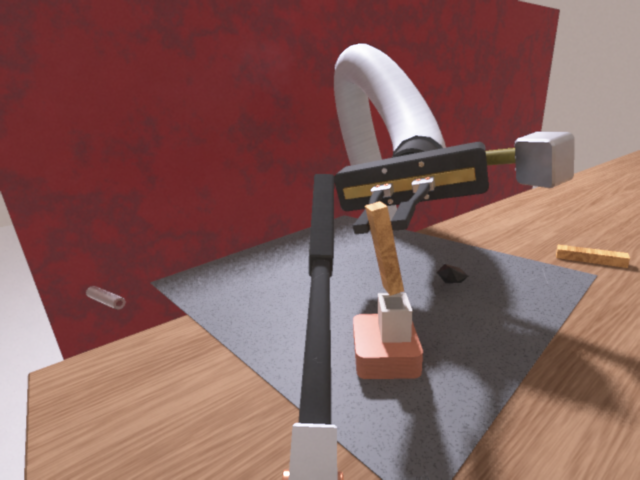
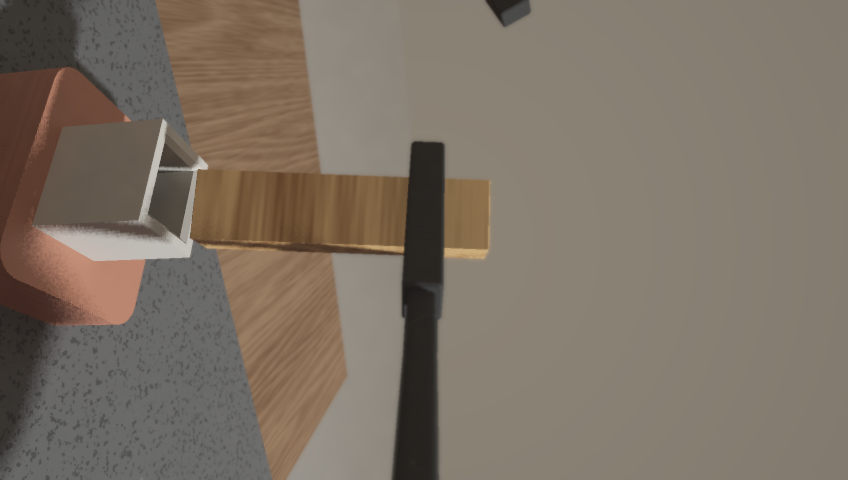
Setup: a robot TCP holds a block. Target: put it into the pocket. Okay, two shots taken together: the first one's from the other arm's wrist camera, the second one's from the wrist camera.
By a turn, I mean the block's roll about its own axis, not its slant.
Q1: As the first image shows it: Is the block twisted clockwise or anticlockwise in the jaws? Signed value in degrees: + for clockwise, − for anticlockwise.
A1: -31

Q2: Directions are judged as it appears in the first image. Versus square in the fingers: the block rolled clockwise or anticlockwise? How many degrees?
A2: 31 deg anticlockwise

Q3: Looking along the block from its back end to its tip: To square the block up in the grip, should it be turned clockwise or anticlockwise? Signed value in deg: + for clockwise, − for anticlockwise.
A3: 31
